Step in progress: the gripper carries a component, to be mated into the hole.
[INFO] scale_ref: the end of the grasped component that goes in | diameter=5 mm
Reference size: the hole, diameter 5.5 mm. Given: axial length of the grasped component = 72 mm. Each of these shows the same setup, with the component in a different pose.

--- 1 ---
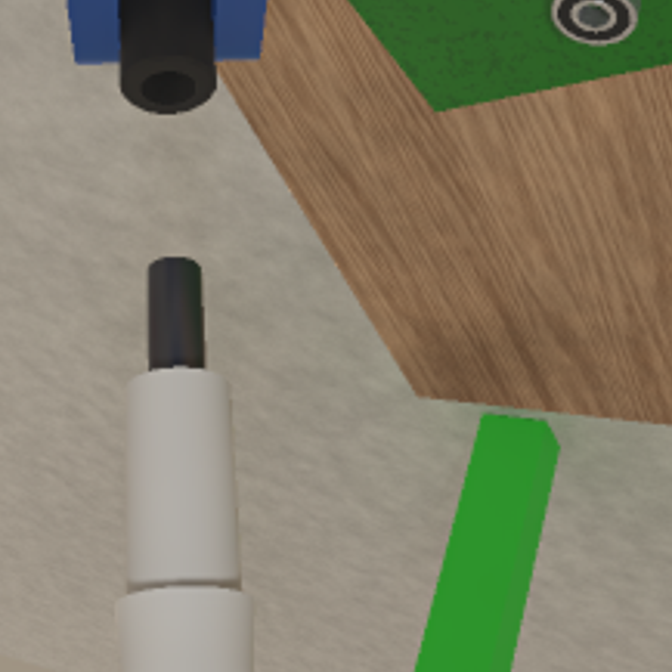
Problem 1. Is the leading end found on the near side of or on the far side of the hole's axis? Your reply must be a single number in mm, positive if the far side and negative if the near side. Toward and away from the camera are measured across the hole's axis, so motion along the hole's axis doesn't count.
0
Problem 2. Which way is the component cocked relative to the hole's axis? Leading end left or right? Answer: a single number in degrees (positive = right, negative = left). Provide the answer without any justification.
0.0
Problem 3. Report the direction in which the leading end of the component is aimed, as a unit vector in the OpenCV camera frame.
[-0.02, -0.83, 0.56]

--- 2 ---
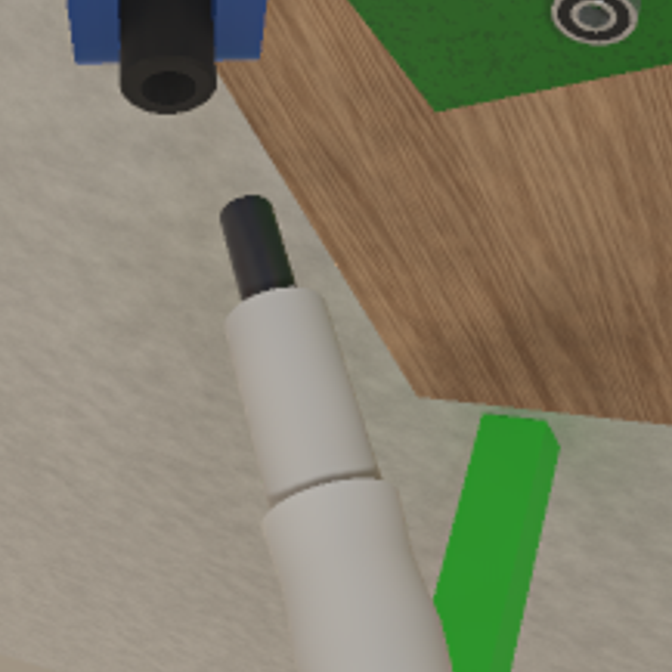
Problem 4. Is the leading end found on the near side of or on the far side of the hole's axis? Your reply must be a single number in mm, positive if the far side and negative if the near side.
-1
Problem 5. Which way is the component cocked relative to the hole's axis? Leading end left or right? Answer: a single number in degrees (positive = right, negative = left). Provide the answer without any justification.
-9.4
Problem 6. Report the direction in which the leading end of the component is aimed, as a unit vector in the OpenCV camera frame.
[-0.18, -0.75, 0.63]

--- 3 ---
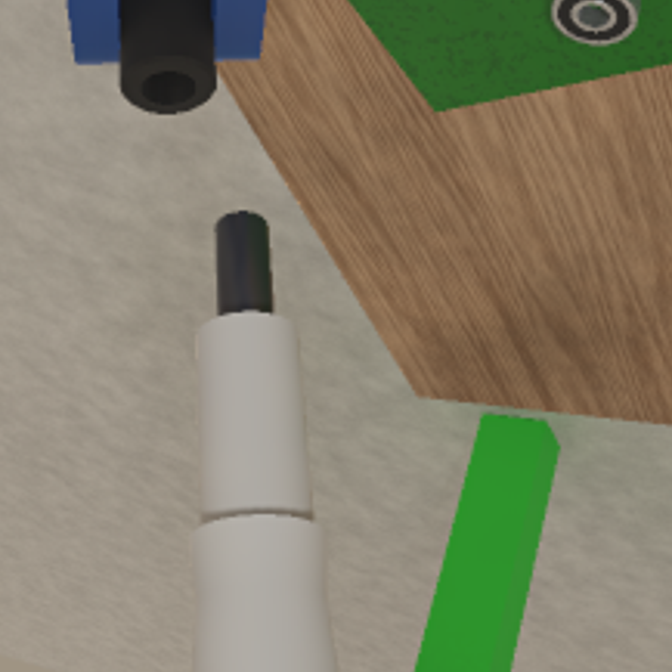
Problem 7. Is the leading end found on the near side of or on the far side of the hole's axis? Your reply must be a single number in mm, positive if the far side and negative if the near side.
0
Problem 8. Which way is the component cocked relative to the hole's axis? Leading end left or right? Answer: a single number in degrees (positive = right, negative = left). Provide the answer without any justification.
0.8
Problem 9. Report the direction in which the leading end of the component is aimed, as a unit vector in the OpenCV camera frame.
[-0.01, -0.80, 0.60]

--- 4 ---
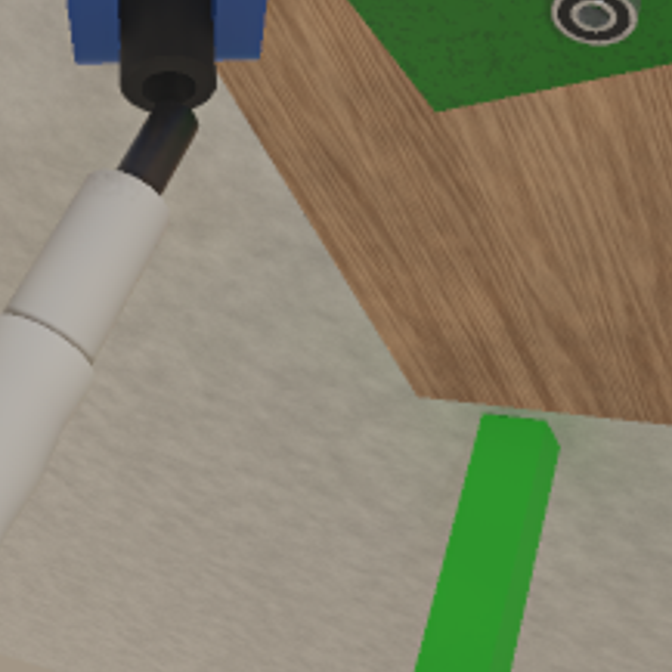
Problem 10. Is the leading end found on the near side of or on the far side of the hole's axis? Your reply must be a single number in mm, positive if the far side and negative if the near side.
1
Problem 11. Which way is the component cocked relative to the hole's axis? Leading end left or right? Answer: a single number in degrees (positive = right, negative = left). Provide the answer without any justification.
25.5
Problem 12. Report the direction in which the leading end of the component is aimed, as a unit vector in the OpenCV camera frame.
[0.41, -0.71, 0.58]

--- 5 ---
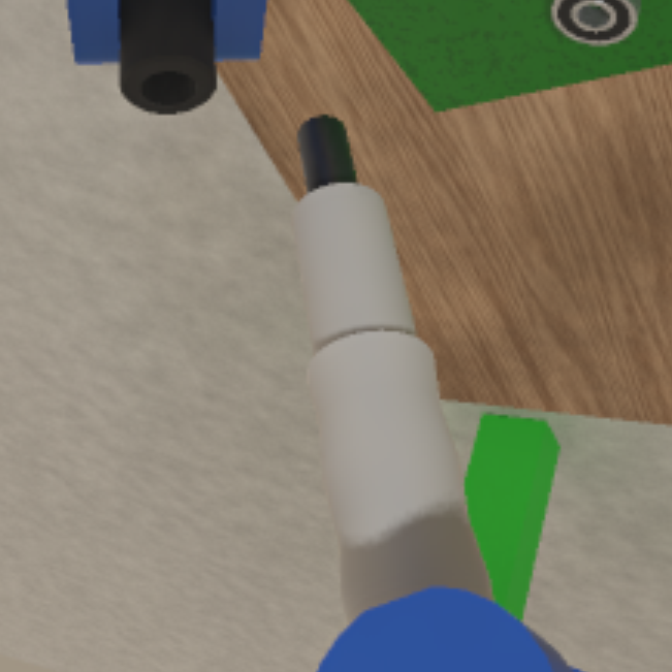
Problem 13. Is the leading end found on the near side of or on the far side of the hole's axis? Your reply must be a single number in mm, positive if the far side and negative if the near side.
6
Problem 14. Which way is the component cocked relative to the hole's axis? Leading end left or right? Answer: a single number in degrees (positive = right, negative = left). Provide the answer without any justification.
-2.6
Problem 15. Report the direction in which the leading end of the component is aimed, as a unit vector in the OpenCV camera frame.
[-0.05, -0.70, 0.72]

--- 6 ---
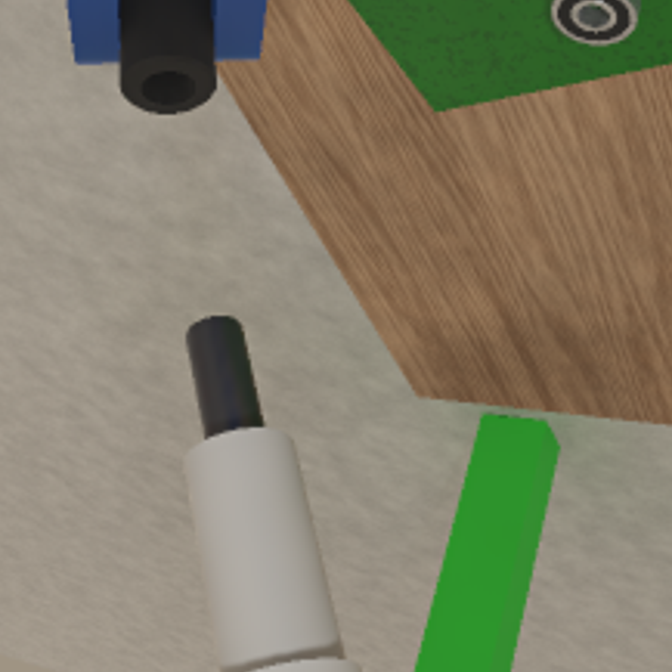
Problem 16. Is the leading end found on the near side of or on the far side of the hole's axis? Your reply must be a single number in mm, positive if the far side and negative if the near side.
-2
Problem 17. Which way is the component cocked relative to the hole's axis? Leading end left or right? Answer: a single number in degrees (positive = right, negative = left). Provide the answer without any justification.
-7.6
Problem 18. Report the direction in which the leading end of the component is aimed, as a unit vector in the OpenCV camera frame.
[-0.15, -0.76, 0.63]

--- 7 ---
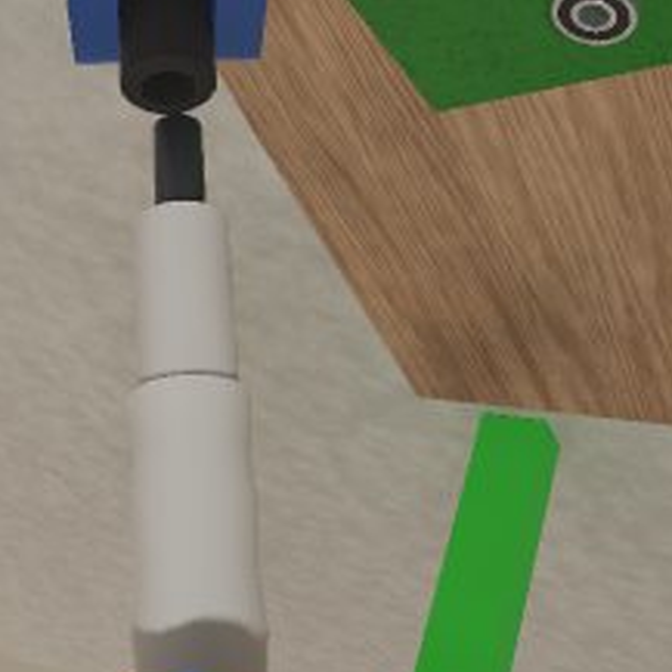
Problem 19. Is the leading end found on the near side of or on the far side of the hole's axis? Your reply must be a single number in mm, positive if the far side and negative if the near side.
3
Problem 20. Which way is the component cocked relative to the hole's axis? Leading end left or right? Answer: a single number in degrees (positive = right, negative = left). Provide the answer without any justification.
-0.4
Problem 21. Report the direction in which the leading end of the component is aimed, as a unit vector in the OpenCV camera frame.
[-0.03, -0.83, 0.56]

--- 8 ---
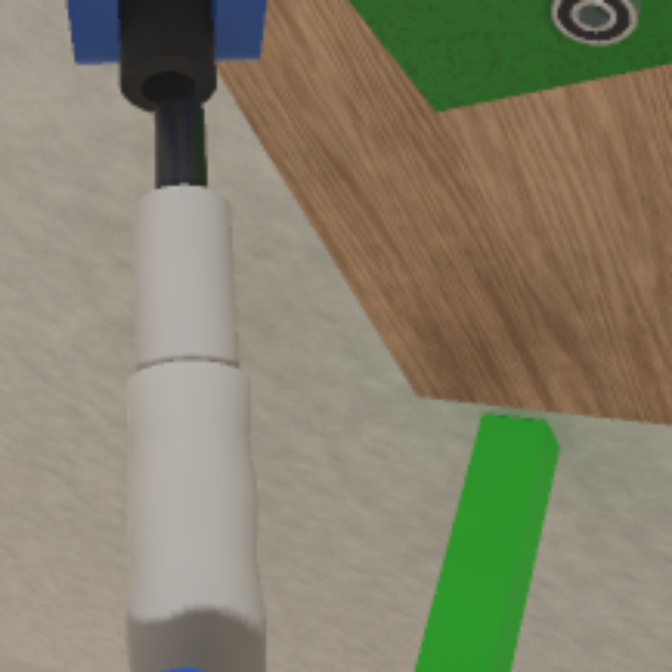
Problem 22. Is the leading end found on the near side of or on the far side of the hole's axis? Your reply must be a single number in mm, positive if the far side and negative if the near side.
1
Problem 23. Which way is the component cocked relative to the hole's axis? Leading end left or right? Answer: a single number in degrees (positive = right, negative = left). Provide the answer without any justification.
0.2
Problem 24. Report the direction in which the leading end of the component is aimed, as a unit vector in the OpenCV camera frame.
[-0.02, -0.82, 0.56]
